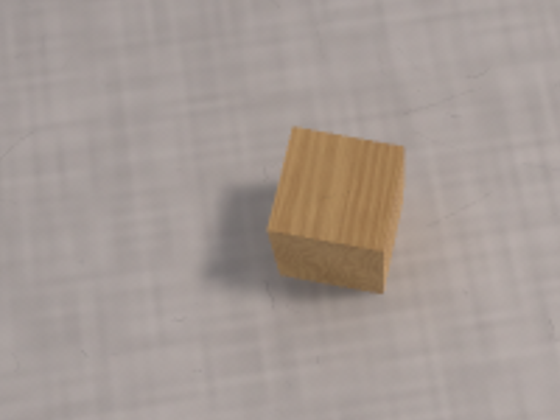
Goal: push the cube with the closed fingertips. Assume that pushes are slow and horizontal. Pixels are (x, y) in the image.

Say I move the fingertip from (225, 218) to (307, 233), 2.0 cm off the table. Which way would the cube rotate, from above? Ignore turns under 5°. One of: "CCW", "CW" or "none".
CCW
